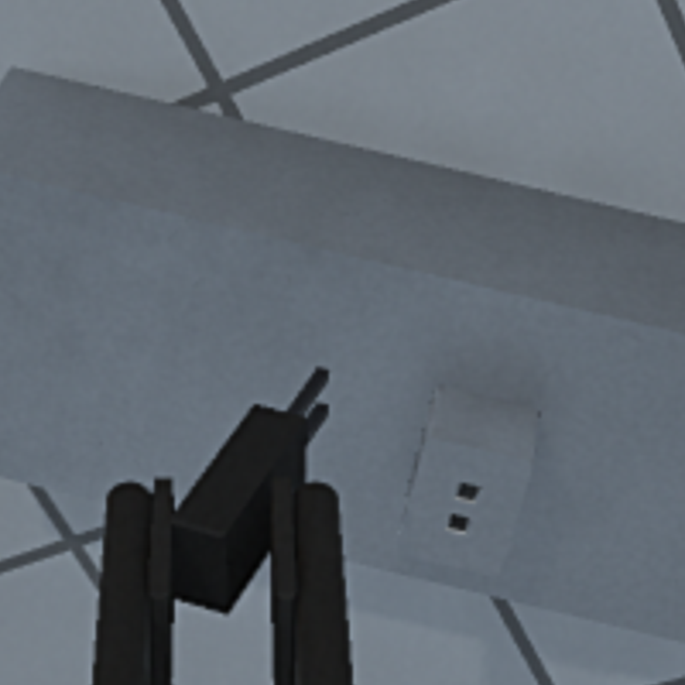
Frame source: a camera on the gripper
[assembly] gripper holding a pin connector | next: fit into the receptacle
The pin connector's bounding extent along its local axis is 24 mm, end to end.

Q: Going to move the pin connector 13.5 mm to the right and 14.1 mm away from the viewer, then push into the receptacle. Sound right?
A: No. Swing the pin connector's rear end 13.7° to the right and 5.3° toward the viewer, pivoting on its tip. Roll it 9.4° clockwise, as seen from its rear end. Then make that move, and push it straight in.

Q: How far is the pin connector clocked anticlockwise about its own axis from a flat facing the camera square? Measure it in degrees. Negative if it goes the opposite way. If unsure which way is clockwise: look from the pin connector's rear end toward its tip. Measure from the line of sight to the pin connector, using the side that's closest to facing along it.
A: +27.2
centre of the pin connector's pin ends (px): (323, 390)
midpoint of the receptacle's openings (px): (463, 508)
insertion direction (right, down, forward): [0.18, -0.59, 0.79]
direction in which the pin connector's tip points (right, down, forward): [0.42, -0.59, 0.69]
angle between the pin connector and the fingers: 25.3°
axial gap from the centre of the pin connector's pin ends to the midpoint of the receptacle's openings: 7.4 mm
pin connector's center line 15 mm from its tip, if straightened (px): (294, 497)
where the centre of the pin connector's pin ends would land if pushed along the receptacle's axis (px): (336, 343)
